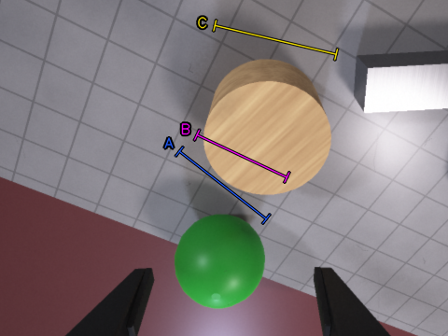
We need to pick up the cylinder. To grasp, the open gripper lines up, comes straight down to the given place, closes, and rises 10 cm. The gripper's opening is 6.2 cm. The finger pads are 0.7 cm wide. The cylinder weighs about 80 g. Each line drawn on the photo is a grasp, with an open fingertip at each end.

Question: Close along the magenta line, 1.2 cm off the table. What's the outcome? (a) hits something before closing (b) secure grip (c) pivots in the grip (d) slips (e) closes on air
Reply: d
